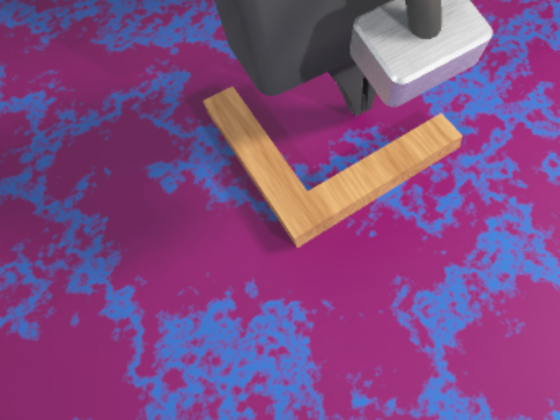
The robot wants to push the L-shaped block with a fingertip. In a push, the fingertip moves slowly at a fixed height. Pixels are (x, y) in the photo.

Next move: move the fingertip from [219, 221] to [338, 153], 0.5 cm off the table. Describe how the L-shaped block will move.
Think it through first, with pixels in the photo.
In the photo, it goes mostly right.
The center of mass is at [320, 164].
The push's line passes through the center of mass.
Pushing right, through the center of mass, slides it with almost no turn.
Answer: It slides along with almost no turn.
